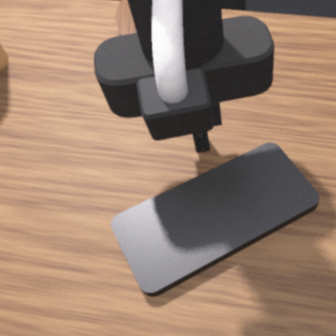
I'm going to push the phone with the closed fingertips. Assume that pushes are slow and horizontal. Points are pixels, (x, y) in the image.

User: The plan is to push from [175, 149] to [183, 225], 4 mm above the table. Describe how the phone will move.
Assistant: It slides, and turns counterclockwise by about 30° (seen from above).

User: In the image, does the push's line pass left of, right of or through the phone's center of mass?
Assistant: Left of it
